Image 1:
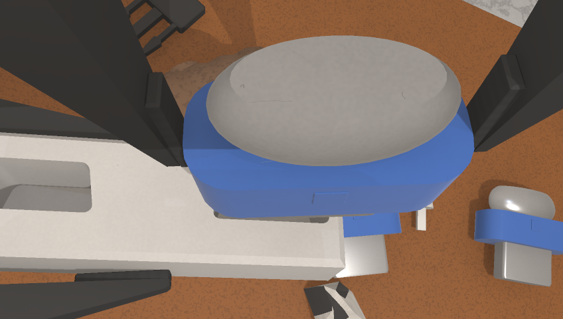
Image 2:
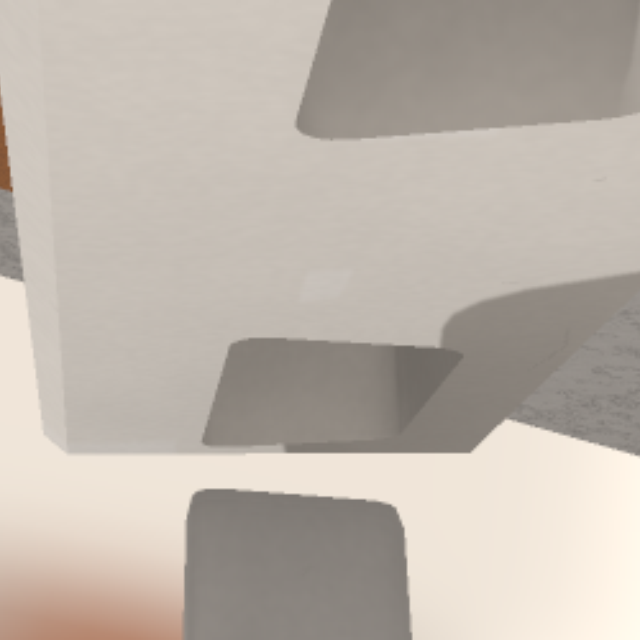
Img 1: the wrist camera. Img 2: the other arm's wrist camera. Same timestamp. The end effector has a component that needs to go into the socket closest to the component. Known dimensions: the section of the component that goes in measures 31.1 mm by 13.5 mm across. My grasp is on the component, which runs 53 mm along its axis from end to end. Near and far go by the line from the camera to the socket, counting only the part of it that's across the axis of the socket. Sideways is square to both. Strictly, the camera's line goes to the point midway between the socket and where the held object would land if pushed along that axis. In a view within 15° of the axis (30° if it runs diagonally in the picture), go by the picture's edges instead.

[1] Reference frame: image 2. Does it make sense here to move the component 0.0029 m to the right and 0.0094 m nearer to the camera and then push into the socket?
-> No. Tilt the component's tail end 8 degrees further from the camera, pivoting on its tip. Roll it 2 degrees clockwise, as seen from its tail end. Then make that move, and push it straight in.
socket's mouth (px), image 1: (272, 196)
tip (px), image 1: (313, 193)
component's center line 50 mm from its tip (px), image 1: (336, 88)
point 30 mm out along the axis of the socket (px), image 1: (289, 148)
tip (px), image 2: (284, 557)
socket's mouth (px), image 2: (322, 399)
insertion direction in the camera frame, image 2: [-0.01, -0.91, 0.42]
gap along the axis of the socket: 0.0085 m
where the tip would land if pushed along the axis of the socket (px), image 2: (279, 429)
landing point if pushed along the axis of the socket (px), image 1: (306, 204)
